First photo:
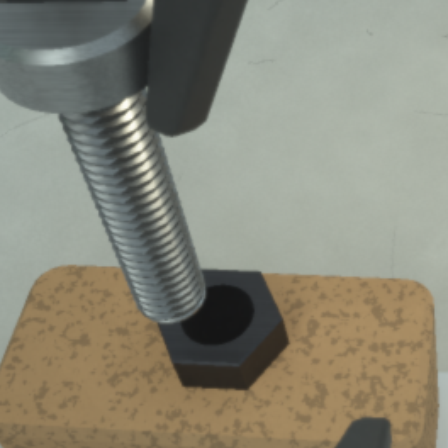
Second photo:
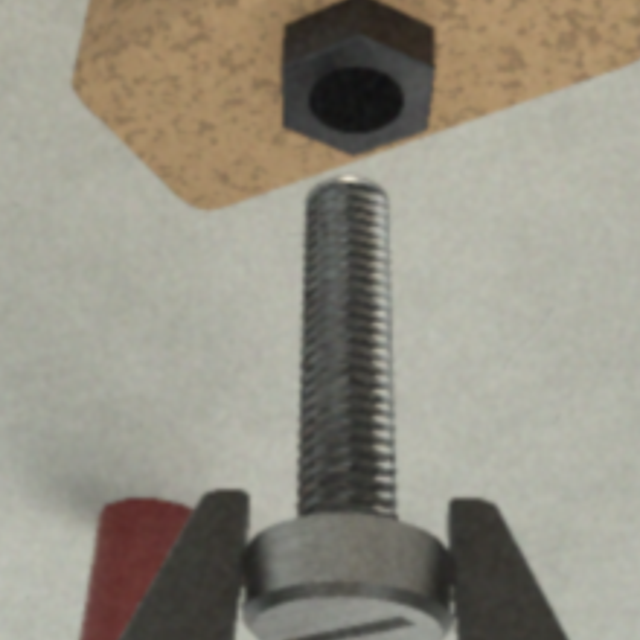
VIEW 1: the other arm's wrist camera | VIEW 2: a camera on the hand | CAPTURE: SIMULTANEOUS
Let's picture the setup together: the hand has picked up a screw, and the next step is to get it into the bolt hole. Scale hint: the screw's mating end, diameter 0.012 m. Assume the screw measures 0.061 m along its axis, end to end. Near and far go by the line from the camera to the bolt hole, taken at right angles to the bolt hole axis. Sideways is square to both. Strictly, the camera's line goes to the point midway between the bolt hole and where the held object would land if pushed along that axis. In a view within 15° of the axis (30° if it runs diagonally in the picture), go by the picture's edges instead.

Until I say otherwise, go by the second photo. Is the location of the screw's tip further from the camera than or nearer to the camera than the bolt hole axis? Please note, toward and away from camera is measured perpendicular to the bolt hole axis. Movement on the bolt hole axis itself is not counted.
Further

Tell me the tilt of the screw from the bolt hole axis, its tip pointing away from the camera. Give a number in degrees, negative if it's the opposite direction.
+1

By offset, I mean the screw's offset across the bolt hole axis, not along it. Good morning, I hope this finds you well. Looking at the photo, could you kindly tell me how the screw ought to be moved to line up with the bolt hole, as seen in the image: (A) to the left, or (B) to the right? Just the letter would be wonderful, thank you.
B

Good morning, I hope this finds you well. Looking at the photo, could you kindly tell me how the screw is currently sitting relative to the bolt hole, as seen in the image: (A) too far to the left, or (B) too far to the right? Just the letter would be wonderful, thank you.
A

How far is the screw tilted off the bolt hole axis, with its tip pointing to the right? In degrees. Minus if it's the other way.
-1
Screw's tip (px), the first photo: (172, 296)
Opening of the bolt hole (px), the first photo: (217, 314)
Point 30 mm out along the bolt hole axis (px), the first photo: (178, 207)
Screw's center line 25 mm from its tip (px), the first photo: (136, 197)
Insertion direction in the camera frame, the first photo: [0.04, 0.62, 0.79]
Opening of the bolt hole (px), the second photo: (356, 101)
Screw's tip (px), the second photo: (347, 201)
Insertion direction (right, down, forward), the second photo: [0.08, -0.82, 0.57]
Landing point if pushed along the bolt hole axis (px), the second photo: (349, 133)
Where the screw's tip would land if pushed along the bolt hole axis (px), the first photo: (189, 337)
